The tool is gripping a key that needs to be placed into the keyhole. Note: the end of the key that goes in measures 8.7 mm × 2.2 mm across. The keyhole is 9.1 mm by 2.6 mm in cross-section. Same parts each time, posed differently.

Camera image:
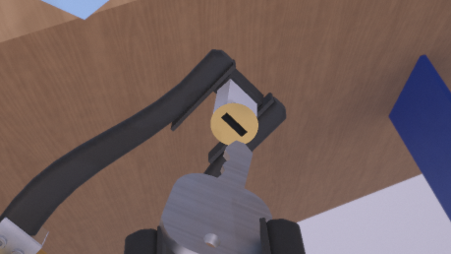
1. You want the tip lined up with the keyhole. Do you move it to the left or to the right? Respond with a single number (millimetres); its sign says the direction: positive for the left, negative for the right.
2.0
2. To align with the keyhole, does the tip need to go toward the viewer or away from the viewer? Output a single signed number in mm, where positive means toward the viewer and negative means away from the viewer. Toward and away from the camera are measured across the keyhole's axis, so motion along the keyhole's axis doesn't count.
0.4
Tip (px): (239, 144)
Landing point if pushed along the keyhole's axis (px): (240, 126)

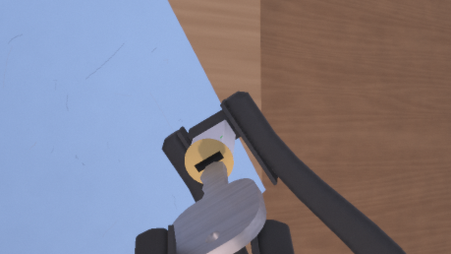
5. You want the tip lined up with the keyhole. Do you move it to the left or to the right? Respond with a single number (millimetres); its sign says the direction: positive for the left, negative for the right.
1.1
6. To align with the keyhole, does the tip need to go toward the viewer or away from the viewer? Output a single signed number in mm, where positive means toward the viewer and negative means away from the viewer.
1.1
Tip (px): (211, 167)
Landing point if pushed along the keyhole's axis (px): (211, 165)

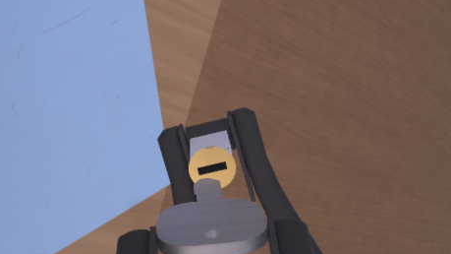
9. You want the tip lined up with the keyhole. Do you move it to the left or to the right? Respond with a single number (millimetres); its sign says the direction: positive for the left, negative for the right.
-2.5
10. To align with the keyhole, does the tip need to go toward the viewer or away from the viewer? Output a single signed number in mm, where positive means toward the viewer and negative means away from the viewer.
0.2
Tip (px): (204, 182)
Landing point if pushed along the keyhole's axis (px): (204, 169)

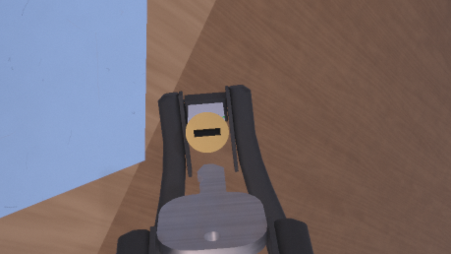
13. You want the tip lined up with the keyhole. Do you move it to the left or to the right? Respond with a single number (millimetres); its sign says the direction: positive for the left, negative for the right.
0.0
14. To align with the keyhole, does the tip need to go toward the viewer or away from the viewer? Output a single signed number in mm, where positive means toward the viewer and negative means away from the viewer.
0.0
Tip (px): (209, 167)
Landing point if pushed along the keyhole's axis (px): (207, 132)
